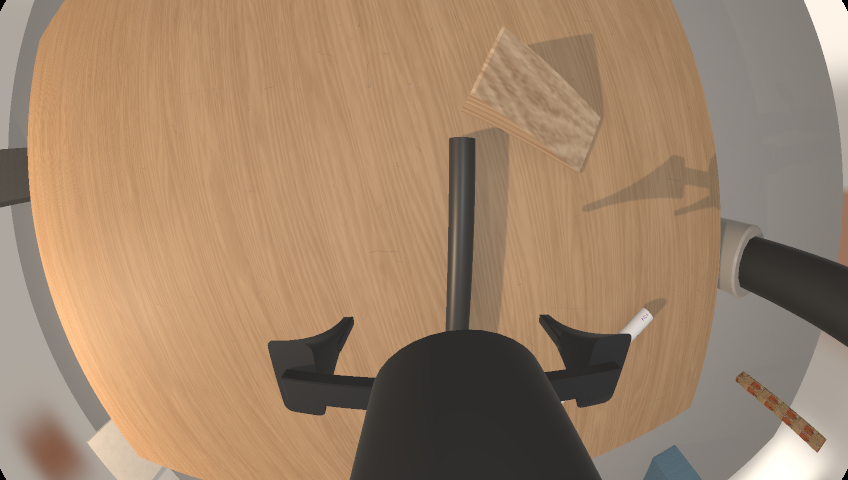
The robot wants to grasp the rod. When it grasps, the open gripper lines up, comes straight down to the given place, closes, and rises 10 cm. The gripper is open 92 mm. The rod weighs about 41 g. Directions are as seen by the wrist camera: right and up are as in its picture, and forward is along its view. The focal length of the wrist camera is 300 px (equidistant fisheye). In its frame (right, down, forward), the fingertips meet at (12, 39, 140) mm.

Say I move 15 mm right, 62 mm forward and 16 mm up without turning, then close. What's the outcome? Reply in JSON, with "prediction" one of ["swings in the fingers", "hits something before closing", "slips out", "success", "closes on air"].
{"prediction": "closes on air"}

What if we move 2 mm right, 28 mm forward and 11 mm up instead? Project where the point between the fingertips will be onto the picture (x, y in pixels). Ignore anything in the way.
(448, 290)

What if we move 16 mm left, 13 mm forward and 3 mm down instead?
(416, 321)
